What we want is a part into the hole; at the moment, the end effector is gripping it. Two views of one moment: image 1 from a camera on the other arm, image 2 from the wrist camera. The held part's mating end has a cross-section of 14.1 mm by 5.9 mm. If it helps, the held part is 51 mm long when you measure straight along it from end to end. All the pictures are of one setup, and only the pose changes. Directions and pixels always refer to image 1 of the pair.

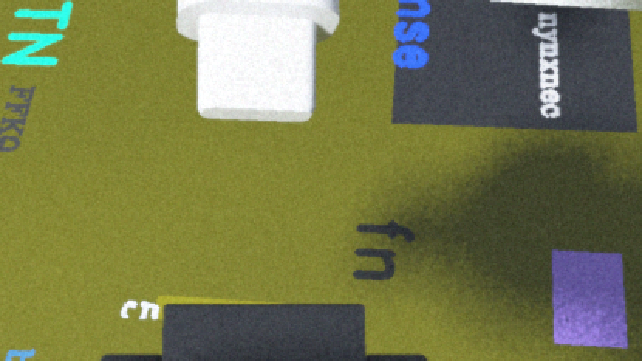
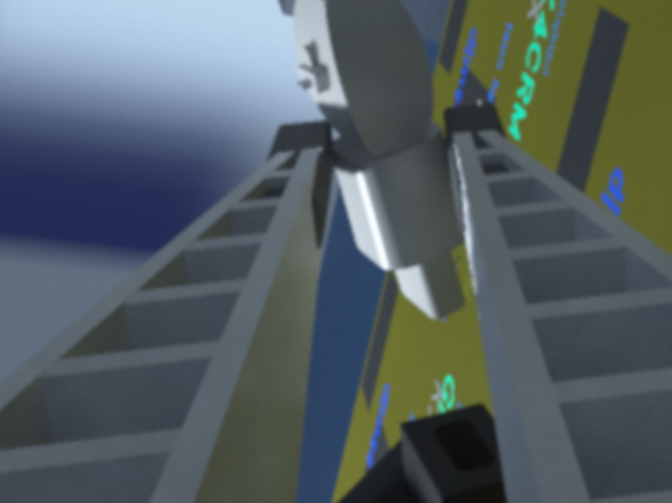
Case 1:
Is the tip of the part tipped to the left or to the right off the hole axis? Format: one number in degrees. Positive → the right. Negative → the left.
0
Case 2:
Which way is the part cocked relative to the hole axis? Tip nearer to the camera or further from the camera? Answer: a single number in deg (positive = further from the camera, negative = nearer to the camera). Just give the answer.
12
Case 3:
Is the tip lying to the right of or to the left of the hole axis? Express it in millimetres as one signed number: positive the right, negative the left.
-0.9
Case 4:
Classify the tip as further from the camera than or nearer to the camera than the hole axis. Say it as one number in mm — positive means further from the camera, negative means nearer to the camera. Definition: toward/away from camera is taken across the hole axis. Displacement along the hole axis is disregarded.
-2.6
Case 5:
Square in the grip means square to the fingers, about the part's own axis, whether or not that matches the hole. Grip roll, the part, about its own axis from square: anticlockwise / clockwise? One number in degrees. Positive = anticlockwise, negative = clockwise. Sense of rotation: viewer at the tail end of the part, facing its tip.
22
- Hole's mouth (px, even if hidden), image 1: (264, 318)
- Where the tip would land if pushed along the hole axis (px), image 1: (256, 313)
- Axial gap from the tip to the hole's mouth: 24.8 mm

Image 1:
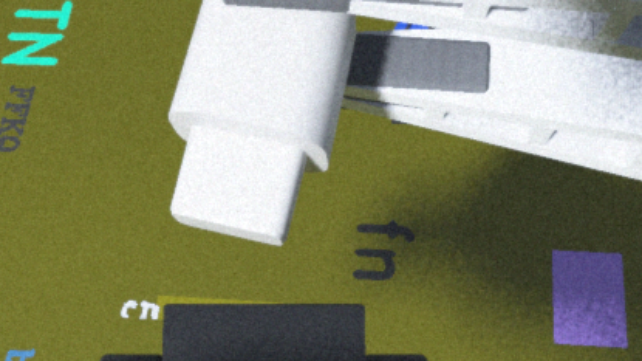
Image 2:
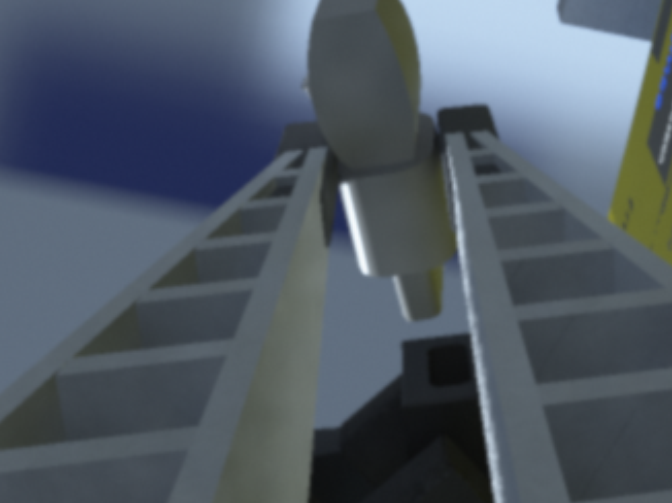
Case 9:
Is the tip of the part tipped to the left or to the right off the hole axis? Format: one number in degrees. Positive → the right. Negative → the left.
-14
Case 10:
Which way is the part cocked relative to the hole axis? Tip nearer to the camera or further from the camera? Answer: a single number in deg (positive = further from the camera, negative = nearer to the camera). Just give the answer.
8
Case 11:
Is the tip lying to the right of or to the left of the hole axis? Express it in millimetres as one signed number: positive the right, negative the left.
-4.4
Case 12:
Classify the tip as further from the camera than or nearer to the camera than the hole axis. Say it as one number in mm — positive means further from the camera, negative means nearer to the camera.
-2.5
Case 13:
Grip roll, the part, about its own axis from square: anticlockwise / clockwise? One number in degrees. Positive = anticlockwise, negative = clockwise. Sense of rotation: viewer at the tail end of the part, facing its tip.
-6
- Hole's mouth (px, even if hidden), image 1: (264, 318)
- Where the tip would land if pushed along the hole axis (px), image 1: (227, 313)
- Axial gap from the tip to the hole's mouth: 10.2 mm

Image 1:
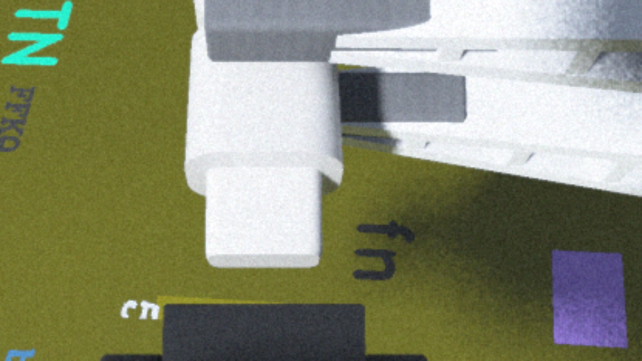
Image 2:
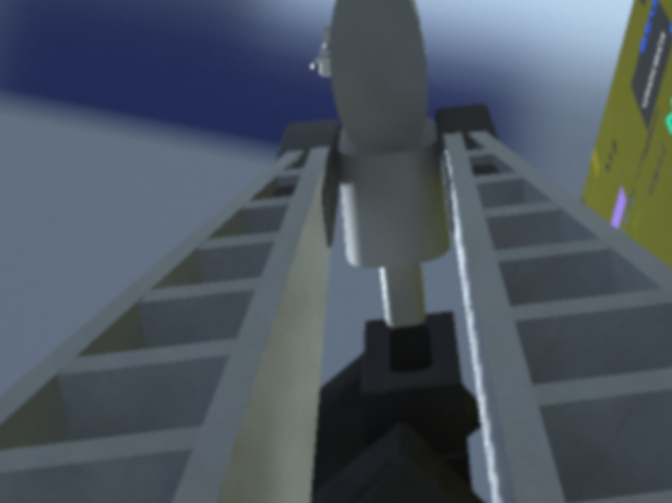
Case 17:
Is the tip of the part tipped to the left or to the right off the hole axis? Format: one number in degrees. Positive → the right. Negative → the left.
0
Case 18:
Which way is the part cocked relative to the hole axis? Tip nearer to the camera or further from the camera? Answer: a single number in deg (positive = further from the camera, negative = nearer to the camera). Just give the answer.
0
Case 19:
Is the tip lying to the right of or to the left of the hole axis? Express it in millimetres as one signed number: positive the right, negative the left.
0.0
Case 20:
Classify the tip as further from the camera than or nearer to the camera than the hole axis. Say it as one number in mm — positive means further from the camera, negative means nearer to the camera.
0.0
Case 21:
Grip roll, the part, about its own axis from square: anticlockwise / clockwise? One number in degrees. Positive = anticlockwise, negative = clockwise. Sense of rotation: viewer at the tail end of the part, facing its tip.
0
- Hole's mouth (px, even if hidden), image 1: (264, 318)
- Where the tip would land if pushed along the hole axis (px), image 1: (264, 318)
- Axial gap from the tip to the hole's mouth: 7.2 mm

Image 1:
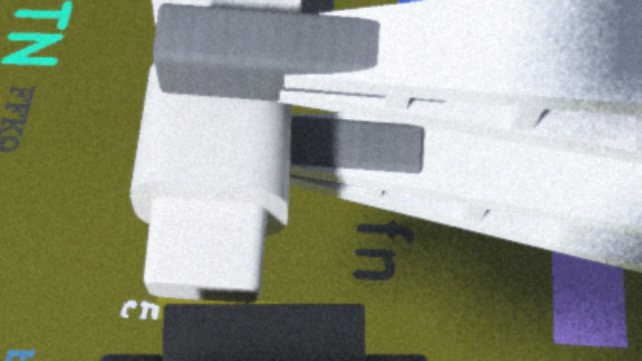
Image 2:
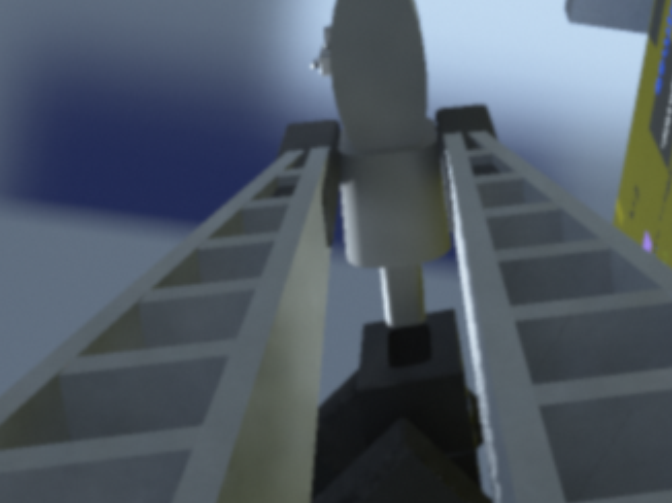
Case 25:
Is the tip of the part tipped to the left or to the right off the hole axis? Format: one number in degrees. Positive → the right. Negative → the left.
-5
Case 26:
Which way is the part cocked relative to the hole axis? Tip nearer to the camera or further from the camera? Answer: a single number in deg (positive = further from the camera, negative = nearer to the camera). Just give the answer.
-3
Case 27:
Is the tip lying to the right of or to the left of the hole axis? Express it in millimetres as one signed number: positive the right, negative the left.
-7.5
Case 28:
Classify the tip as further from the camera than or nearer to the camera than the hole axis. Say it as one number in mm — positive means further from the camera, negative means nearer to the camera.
0.3
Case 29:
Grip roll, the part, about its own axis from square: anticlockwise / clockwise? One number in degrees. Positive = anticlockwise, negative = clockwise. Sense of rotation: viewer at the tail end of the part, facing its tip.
0
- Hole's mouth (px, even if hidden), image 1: (264, 318)
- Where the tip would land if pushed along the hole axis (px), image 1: (201, 318)
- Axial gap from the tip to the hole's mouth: 3.2 mm
